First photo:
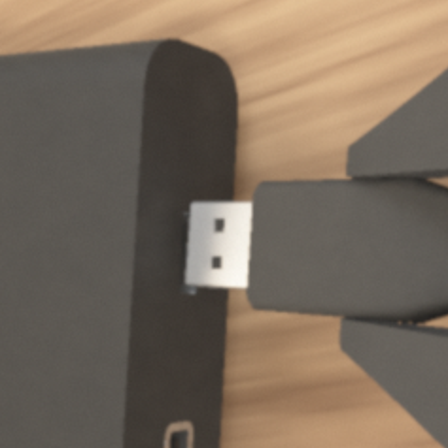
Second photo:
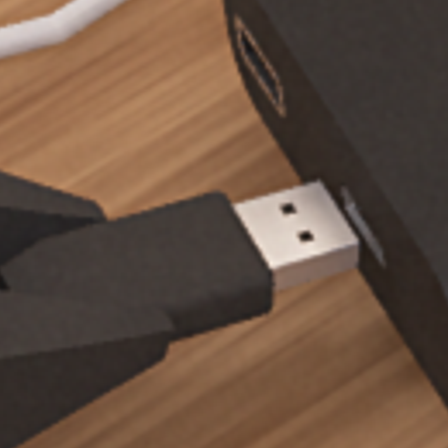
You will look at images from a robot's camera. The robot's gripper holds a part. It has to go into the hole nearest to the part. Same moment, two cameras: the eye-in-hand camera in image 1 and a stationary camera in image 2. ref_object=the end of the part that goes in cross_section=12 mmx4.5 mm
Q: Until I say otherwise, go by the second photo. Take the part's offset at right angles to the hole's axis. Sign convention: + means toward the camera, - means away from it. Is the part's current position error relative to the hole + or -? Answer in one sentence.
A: The error is +.
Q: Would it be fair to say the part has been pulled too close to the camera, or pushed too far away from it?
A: pulled
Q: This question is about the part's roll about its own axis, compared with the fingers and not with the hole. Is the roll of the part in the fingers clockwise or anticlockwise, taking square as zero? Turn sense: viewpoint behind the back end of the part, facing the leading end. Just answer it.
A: clockwise
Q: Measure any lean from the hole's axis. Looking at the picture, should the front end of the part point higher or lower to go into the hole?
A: higher
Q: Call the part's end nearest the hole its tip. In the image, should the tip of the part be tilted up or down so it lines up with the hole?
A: up
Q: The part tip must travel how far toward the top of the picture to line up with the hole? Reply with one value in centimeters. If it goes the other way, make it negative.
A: -0.12
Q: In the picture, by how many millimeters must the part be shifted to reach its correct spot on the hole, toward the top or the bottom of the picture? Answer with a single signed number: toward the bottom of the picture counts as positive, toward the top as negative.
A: +1.2 mm
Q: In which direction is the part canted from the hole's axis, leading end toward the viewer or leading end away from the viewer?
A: away
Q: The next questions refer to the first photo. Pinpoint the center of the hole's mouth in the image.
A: [189, 253]
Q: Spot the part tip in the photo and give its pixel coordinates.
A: [197, 244]
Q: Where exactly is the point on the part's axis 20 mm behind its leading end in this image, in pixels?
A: [314, 247]
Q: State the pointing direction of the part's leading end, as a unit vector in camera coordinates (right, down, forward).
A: [-0.66, 0.01, 0.75]
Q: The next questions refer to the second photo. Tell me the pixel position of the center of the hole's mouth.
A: [363, 225]
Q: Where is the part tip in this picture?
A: [339, 223]
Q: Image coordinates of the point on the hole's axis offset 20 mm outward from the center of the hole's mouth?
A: [209, 286]
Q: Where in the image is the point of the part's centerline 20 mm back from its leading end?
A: [184, 268]
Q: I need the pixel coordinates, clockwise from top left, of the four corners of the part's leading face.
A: [320, 179], [360, 241], [359, 268], [319, 205]
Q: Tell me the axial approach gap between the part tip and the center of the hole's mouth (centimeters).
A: 0.32
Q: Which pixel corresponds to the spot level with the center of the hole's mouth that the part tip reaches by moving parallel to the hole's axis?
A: [364, 213]
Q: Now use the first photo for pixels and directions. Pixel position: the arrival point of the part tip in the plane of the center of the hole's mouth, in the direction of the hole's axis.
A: [178, 243]
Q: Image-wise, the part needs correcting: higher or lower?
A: Lower
